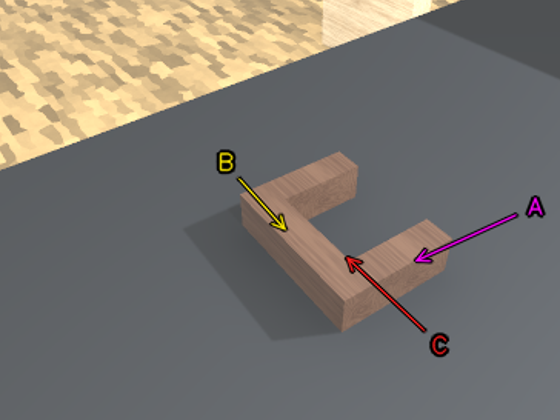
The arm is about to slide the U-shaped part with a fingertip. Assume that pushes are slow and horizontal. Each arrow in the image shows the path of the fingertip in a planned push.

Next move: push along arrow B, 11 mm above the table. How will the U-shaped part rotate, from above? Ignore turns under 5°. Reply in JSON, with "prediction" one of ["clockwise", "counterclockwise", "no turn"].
{"prediction": "counterclockwise"}
